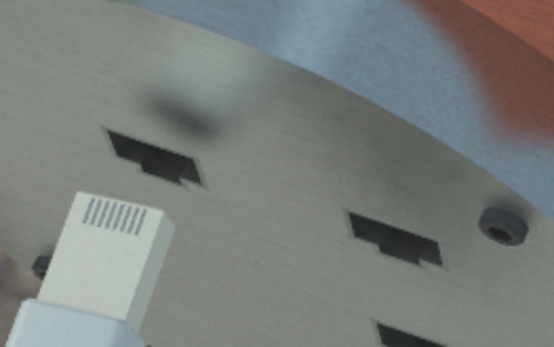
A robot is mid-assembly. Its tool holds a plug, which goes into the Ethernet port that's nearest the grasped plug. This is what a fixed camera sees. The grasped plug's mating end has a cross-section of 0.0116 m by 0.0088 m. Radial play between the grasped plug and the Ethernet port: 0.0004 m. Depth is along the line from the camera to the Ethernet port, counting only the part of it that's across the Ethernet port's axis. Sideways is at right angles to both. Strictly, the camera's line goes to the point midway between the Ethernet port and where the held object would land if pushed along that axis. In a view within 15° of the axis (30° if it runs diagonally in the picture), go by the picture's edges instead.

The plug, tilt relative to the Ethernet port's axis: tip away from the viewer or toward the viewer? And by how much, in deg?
toward, 5°
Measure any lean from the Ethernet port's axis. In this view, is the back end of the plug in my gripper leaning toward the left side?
No
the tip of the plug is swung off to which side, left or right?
left
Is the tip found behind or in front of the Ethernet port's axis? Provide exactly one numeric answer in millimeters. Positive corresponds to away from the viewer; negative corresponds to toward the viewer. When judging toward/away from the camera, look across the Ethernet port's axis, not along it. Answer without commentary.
1.2
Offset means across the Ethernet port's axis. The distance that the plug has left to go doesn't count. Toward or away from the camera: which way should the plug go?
Toward the camera
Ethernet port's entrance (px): (155, 157)
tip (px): (127, 208)
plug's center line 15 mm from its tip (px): (86, 321)
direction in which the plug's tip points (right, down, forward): [0.22, -0.85, 0.47]
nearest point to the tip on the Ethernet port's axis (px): (128, 205)
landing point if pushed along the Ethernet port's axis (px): (153, 160)
